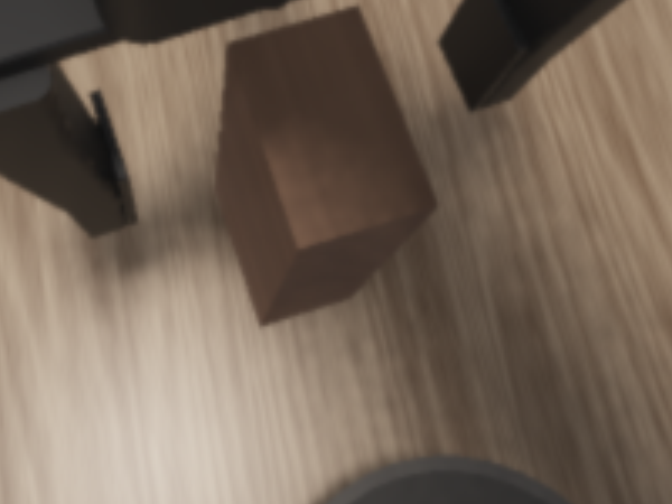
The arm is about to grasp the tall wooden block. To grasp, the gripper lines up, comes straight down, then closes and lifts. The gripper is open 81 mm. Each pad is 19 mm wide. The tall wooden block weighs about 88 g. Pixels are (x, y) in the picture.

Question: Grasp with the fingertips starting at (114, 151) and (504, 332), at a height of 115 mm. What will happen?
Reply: It slips out as the fingers close.
